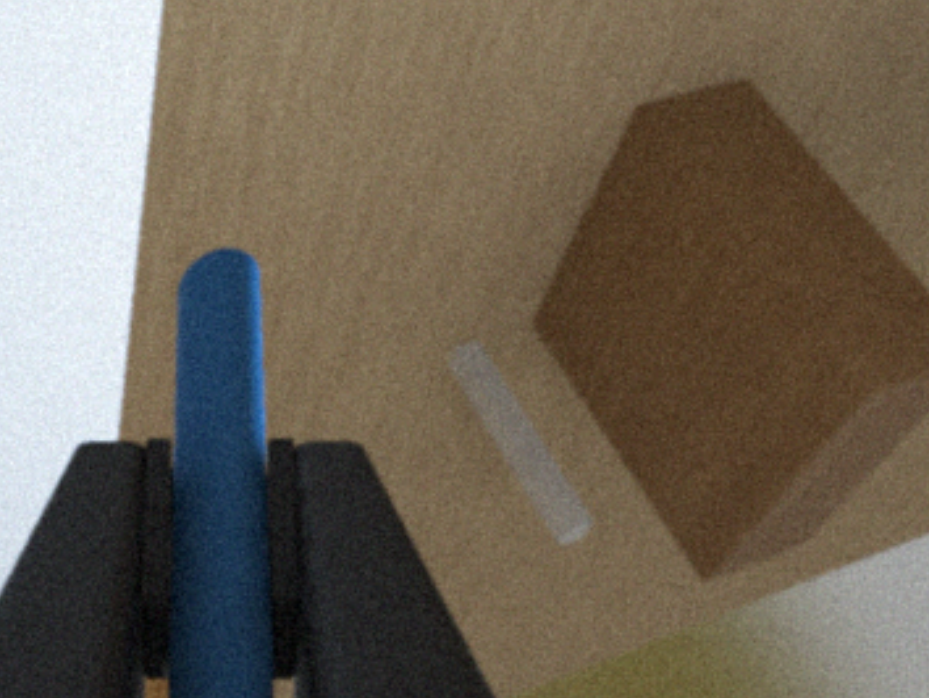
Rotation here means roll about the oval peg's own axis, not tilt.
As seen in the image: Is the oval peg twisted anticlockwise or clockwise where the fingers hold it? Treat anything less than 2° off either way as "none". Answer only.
clockwise
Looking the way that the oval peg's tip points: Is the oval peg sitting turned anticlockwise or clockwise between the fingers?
clockwise
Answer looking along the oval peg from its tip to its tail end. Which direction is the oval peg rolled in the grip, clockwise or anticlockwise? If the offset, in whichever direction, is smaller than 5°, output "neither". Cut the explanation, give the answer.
anticlockwise
